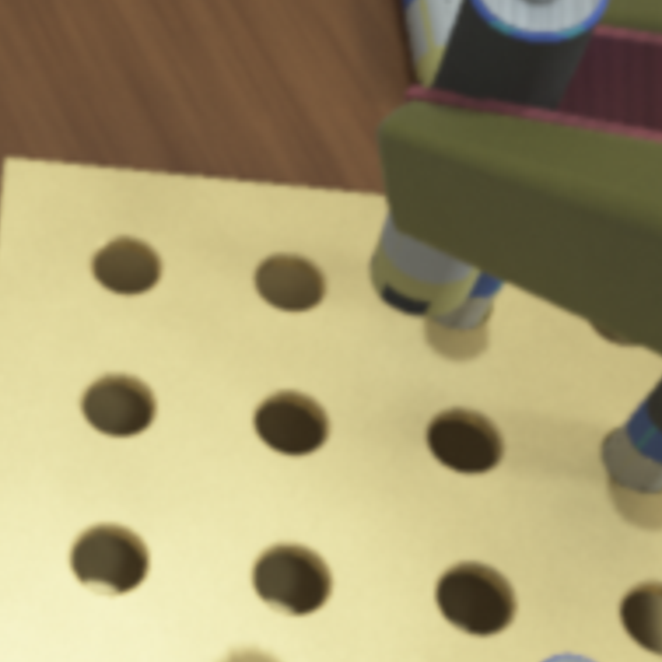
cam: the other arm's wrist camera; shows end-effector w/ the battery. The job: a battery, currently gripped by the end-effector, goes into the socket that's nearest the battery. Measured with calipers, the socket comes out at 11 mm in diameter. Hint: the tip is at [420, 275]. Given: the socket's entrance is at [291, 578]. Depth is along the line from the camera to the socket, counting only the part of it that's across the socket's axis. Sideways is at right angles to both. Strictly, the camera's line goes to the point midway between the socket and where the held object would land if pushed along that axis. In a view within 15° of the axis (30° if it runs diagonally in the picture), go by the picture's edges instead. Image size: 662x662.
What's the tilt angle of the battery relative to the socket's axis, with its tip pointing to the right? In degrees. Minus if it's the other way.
3
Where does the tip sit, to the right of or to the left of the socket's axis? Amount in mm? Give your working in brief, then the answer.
Tip at [420, 275], socket at [291, 578]
Gap along the axis ≈ 71.2 mm
Pushed straight in, it lands at [267, 569]
Its miss has a component of 25.8 px to the left
Scale that way ≈ 7.08 px/mm
Offset = 25.8 / 7.08 = 3.6 mm
Answer: 3.6 mm left
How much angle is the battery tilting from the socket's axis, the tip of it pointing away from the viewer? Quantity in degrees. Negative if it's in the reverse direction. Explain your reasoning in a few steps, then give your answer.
Tip at [420, 275]
30 mm back along its center line: [493, 95]
If it were straight, that would be at [526, 69]
The difference has a component of 34.4 px toward the viewer
At about 8.44 px/mm, that's 34.4 / 8.44 = 4.1 mm
Its tail end leans asin(4.1 / 30) = 8° that way, so its tip points away from the viewer
Answer: 8
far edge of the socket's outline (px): [307, 549]
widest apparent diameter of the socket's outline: 78 px
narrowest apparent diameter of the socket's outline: 66 px
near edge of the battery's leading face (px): [400, 312]
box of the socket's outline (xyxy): [254, 544, 329, 612]
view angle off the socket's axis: 29°
